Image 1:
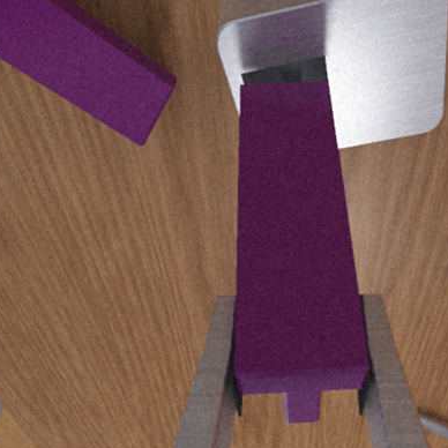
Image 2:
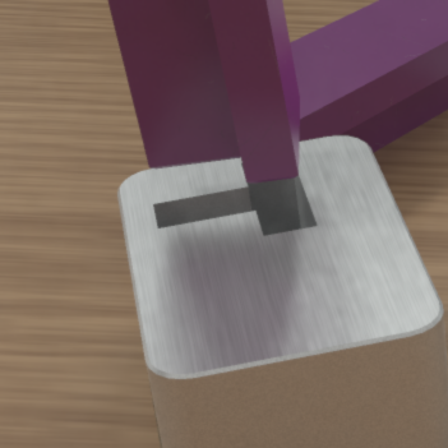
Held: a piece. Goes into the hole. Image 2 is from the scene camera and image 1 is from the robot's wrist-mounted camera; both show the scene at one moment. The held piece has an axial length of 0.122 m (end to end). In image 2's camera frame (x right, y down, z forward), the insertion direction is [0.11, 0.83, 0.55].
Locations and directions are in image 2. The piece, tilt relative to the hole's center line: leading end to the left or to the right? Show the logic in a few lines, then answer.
Leading end at [225, 150]
30 mm back along its center line: [199, 27]
If it were straight, that would be at [206, 23]
The difference has a component of 7.4 px to the left
At about 4.81 px/mm, that's 7.4 / 4.81 = 1.5 mm
Its tail end leans asin(1.5 / 30) = 3° that way, so its leading end points to the right
Answer: right
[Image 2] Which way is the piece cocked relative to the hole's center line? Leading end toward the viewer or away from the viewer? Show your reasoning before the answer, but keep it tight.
If it were straight, the piece would be seen about 62° from end-on
It's seen about 60° from end-on
Its tail end leans 62 - 60 = 2° toward the viewer, so its leading end points away from the viewer
Answer: away
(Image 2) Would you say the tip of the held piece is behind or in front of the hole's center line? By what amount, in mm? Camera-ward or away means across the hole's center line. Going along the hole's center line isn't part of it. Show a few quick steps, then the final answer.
Image 2: leading end at [225, 150], hole at [229, 202]
Image 1: leading end at [285, 121], hole at [291, 105]
Let g be the gap along the axis, d the offset away from image 2's camera, and s the offset to the right in image 2
s ≈ 0.9 mm
In image 2 it looks 11.4 mm out along the axis: 0.87 g + 0.49 d = 11.4
In image 1 it looks -2.2 mm across the axis (right is positive): -0.99 d - 0.14 s = -2.2
Solving: g = 11.9 mm, d = 2.1 mm
Answer: behind, 2.1 mm
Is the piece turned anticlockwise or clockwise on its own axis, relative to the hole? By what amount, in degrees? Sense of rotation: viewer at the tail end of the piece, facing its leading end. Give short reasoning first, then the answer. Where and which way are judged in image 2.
Across its leading end, its midline runs from [157, 159] to [294, 141]
Matched to the hole, that would run from [157, 165] to [293, 134]
So it's rolled about 11° clockwise
Answer: clockwise, 11°
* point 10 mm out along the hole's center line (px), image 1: [291, 119]
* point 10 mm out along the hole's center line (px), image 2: [223, 163]
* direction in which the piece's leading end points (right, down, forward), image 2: [0.16, 0.80, 0.58]
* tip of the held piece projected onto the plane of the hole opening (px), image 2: [233, 197]
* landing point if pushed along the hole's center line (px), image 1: [286, 104]
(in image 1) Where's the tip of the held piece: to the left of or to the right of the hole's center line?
left
